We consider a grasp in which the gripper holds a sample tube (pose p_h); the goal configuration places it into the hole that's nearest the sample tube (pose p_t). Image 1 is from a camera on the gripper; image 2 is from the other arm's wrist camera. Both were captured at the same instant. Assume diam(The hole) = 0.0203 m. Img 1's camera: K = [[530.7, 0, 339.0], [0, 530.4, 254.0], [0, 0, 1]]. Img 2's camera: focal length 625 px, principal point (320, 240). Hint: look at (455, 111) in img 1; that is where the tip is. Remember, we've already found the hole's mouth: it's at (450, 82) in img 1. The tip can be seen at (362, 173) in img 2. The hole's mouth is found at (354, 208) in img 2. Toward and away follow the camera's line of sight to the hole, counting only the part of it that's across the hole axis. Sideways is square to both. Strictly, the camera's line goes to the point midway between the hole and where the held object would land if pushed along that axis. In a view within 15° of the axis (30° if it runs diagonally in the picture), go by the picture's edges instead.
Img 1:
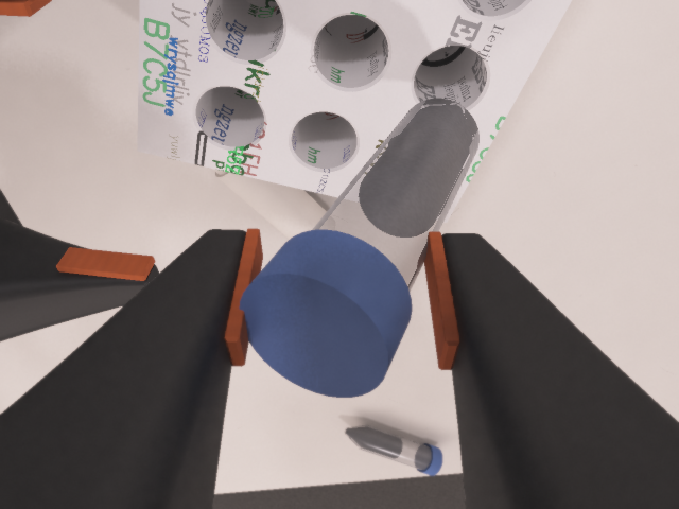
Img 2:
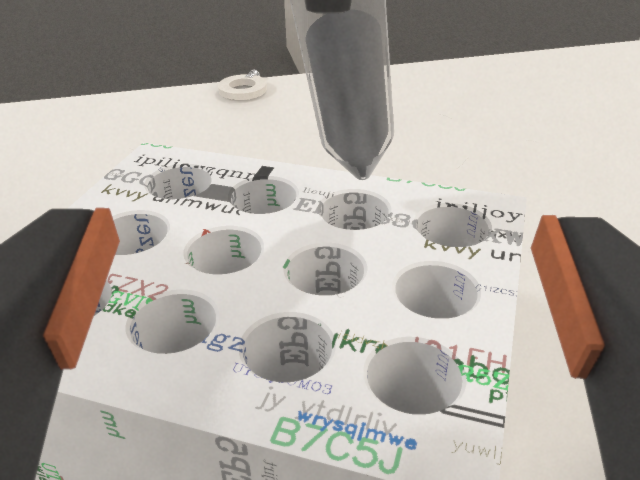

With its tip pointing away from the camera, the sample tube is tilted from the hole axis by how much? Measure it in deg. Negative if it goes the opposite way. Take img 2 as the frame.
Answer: 22

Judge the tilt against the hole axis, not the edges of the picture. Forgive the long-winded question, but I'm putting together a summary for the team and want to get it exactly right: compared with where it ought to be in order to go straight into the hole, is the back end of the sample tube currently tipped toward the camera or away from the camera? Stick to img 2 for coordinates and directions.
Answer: Toward

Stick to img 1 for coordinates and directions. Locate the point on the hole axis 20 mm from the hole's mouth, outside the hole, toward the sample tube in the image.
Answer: (460, 119)

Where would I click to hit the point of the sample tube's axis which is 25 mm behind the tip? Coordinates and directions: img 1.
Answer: (430, 150)

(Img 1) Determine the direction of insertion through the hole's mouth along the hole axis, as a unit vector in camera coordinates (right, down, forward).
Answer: [0.02, -0.70, 0.71]

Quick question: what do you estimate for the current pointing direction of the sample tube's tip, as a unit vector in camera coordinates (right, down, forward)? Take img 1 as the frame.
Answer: [0.39, -0.56, 0.73]

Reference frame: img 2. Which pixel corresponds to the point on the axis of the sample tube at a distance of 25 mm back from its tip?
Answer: (354, 113)

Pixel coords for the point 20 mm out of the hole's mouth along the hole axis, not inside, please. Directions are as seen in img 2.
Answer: (355, 148)

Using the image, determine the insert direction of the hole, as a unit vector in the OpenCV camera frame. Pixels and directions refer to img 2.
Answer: [0.02, 0.80, 0.59]

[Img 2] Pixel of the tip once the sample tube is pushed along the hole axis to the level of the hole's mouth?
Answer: (361, 208)

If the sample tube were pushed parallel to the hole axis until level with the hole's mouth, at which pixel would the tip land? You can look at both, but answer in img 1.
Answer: (449, 89)
